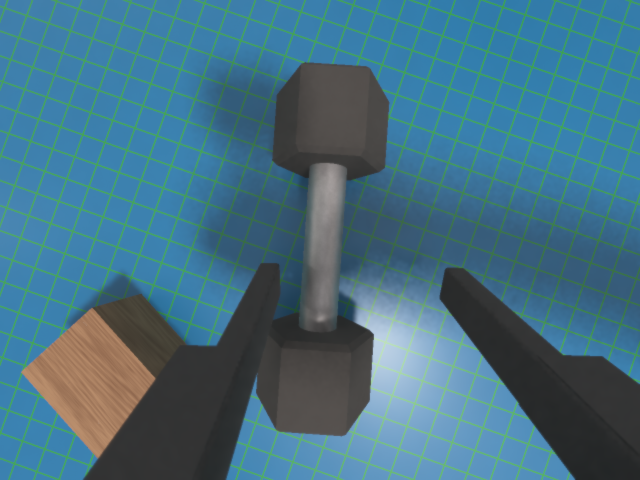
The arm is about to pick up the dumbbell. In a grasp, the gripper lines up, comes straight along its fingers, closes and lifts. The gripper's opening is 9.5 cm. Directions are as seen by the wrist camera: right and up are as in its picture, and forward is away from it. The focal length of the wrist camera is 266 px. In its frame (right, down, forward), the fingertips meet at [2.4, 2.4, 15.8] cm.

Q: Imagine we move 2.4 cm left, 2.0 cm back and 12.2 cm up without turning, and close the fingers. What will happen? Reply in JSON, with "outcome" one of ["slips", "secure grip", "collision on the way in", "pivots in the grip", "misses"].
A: {"outcome": "slips"}
